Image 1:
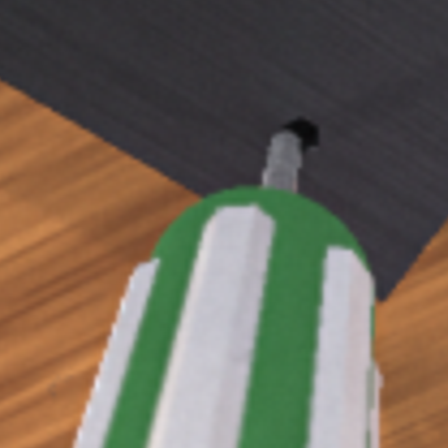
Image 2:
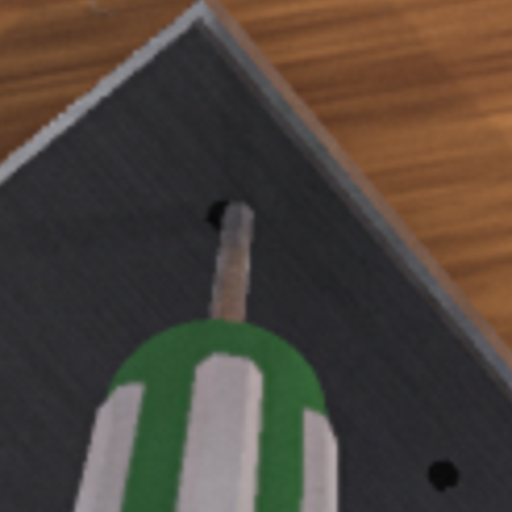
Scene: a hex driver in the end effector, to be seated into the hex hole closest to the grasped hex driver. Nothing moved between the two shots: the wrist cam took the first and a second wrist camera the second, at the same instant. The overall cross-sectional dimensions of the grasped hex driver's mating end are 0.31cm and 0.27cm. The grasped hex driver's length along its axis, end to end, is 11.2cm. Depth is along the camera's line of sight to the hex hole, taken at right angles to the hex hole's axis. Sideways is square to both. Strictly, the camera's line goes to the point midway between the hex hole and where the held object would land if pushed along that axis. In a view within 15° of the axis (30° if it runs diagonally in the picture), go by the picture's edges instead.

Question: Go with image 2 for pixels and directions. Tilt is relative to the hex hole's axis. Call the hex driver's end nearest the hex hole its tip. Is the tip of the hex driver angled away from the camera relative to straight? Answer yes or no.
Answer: no

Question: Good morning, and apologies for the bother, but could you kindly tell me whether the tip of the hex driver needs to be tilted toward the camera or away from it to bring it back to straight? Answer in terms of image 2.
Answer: Away

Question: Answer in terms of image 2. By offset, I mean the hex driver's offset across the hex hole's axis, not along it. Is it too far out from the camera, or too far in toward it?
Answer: Too far in toward the camera, 0.9 mm.

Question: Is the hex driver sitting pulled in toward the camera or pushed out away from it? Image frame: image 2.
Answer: Pulled in toward the camera, 0.9 mm.

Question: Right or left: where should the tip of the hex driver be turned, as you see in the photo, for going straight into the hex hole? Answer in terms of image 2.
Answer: right

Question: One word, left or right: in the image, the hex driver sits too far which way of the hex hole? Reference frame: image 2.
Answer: right

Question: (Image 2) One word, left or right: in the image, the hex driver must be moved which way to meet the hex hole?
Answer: left

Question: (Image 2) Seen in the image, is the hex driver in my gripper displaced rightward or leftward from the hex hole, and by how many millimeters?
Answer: Rightward, 1.3 mm
